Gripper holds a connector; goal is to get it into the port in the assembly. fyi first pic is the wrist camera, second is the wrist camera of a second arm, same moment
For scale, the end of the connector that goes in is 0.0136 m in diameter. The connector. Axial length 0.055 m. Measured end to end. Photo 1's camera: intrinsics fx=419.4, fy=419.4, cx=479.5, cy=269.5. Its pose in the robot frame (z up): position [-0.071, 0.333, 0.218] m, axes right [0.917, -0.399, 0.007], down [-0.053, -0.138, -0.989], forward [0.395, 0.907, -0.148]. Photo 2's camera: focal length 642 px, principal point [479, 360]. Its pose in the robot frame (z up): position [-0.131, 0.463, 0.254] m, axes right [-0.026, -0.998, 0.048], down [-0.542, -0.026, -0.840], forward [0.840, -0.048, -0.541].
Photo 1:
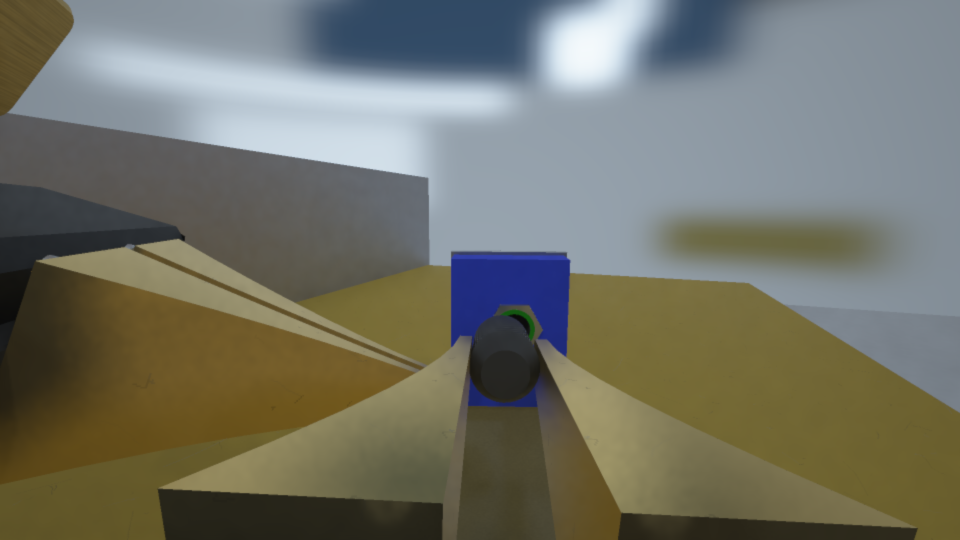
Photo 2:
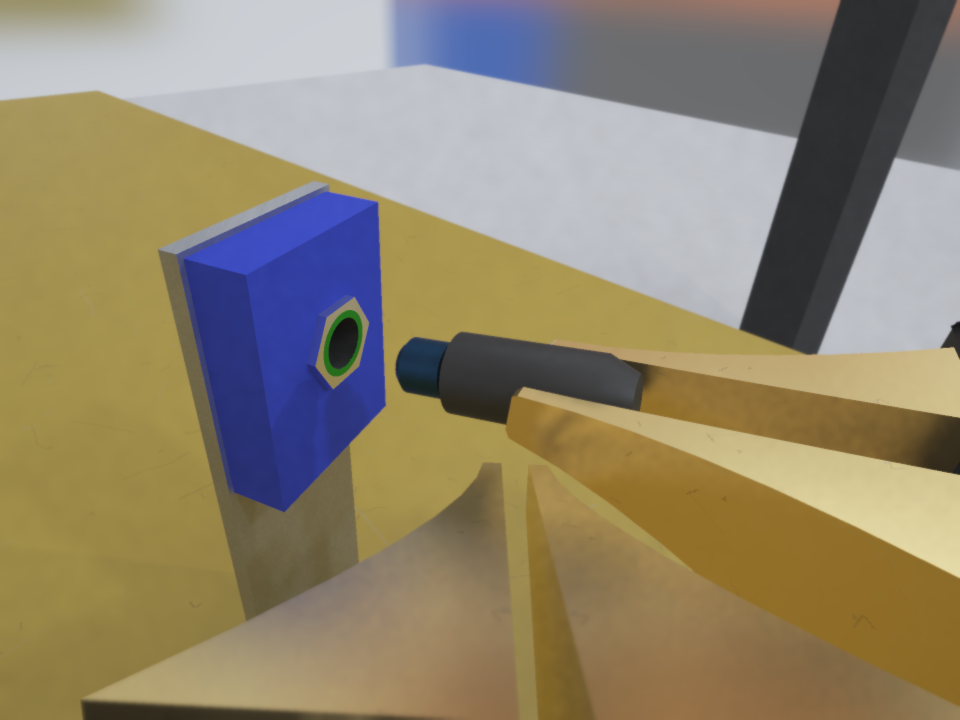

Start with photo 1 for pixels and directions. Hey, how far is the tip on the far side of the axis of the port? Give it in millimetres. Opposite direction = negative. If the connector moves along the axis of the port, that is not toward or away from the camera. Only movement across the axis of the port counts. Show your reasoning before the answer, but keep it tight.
Photo 1: tip at [500, 335], port at [514, 329]
Photo 2: tip at [405, 363], port at [343, 343]
Let g be the gap along the axis, d the offset away from photo 1's camera, and s the offset to the right in photo 1
s ≈ -6.1 mm
In photo 1 it looks 1.1 mm out along the axis: 0.29 g + 0.96 d + 0.05 s = 1.1
In photo 2 it looks 15.2 mm out along the axis: 0.87 g + 0.35 d + 0.35 s = 15.2
Solving: g = 22.0 mm, d = -5.2 mm
=> -5.2
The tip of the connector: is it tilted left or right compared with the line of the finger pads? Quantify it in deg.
0°
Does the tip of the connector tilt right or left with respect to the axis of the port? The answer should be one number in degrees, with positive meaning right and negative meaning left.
-1
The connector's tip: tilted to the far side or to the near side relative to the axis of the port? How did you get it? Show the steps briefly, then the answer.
Tip at [500, 335]
50 mm back along its center line: [504, 369]
If it were straight, that would be at [504, 391]
The difference has a component of 21.1 px to the near side
At about 3.55 px/mm, that's 21.1 / 3.55 = 5.9 mm
Its rear end leans asin(5.9 / 50) = 7° that way, so its tip points to the far side
=> Far side
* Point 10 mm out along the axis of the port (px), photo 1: [515, 336]
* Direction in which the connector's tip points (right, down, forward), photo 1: [0.02, -0.03, 1.00]
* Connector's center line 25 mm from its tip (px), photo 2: [501, 380]
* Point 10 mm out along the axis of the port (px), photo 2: [376, 352]
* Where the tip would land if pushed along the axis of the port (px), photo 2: [327, 341]
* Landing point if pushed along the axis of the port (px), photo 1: [499, 319]
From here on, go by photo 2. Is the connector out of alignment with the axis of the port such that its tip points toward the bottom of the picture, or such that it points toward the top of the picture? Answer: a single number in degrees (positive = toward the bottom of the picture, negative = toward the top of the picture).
6
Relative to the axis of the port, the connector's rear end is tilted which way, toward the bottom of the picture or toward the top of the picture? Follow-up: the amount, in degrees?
6° up
